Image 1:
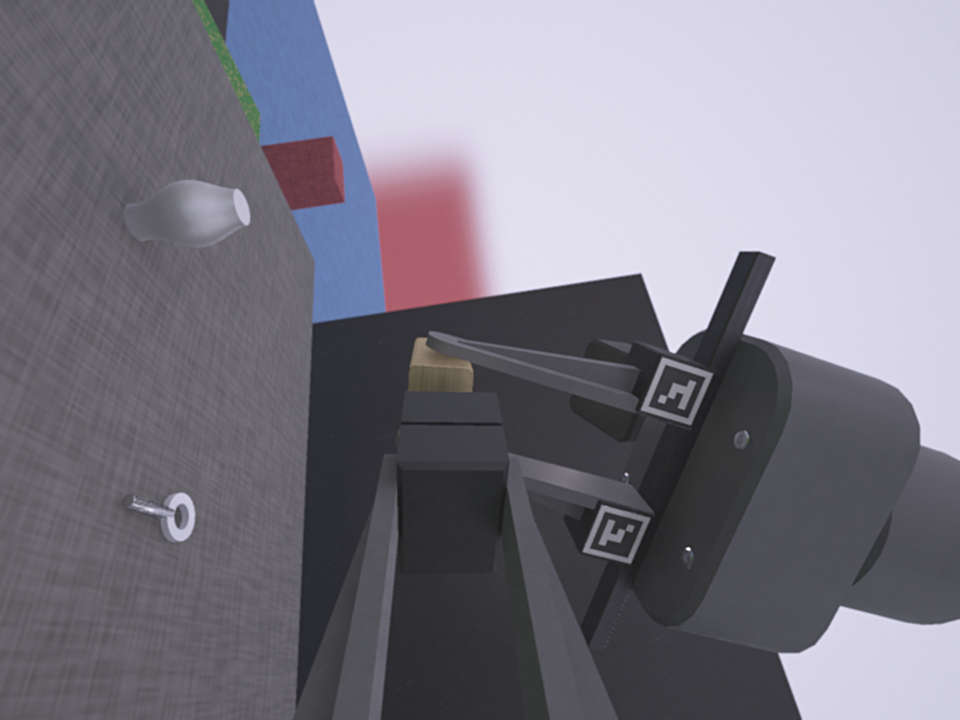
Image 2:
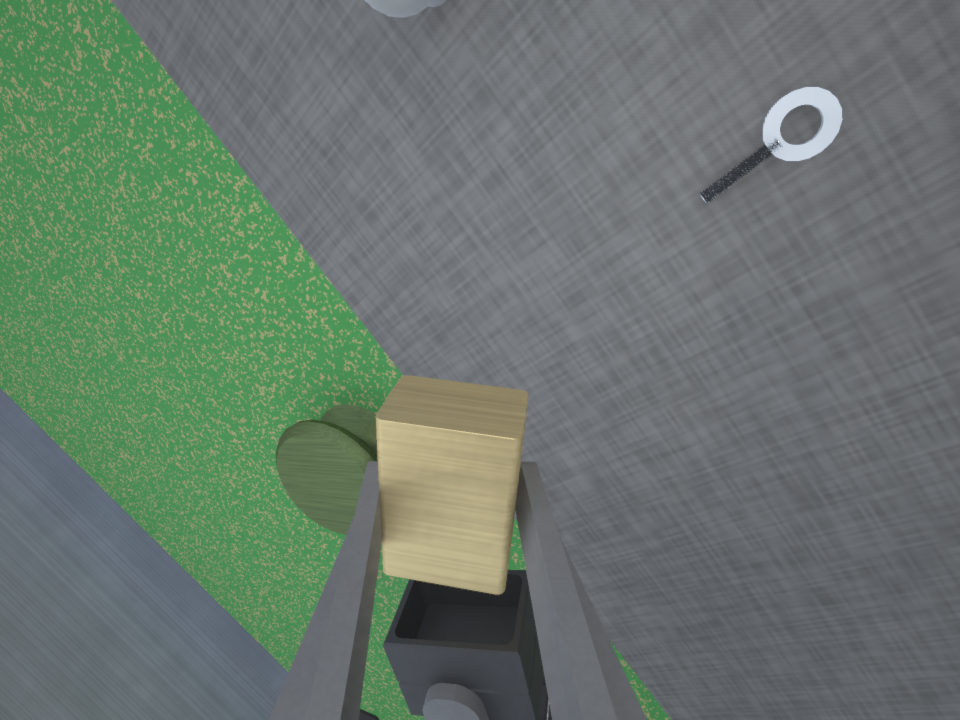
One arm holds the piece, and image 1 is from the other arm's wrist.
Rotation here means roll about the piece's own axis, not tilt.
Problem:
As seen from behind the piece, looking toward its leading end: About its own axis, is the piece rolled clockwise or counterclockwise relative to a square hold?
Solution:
clockwise
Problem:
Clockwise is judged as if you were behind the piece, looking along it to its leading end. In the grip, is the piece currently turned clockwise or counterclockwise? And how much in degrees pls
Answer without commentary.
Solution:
clockwise, 13.3°
